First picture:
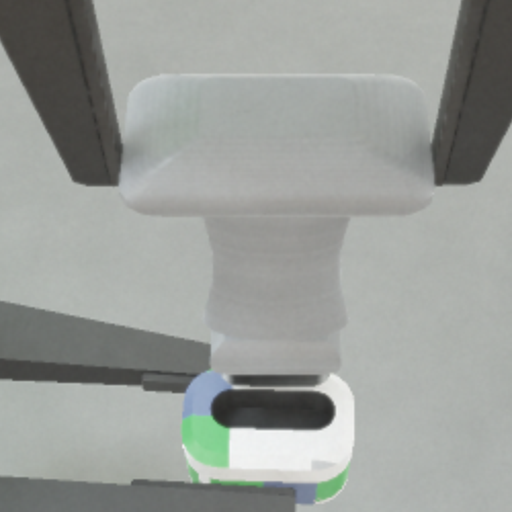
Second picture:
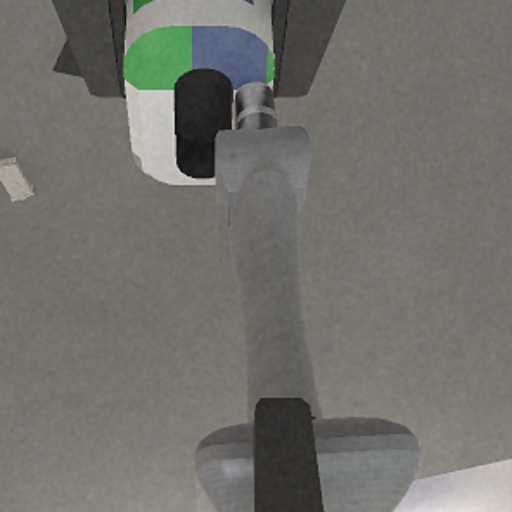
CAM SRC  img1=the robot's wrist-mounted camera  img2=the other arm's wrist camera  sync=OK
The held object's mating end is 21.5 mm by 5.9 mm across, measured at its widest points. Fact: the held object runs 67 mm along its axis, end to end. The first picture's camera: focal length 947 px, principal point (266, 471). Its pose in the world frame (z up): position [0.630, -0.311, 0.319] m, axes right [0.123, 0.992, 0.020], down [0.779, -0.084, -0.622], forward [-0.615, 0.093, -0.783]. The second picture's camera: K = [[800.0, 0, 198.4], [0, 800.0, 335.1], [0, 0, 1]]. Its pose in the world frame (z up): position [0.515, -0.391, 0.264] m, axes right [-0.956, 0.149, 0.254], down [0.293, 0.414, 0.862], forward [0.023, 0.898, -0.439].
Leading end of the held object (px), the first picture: (275, 374)
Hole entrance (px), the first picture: (273, 409)
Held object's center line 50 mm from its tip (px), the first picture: (276, 195)
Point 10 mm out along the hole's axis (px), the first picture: (272, 384)
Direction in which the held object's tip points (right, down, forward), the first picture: [0.01, 0.45, 0.89]
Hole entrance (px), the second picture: (203, 128)
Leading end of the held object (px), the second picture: (252, 131)
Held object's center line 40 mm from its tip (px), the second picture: (276, 360)
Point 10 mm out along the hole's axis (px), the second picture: (203, 178)
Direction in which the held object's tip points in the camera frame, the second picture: [-0.05, -0.88, 0.47]
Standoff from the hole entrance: 0.3 mm
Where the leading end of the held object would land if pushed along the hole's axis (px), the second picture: (252, 129)
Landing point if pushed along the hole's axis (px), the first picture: (275, 375)
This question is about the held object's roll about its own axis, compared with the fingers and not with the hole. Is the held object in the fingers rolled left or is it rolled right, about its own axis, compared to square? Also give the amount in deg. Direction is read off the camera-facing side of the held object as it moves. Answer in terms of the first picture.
Left, 0.1 degrees
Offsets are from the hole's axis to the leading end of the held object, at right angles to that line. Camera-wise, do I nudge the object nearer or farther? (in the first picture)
nearer
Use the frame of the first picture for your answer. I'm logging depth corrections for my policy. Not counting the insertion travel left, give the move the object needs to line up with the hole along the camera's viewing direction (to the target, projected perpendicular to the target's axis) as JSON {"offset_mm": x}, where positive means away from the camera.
{"offset_mm": -7.6}
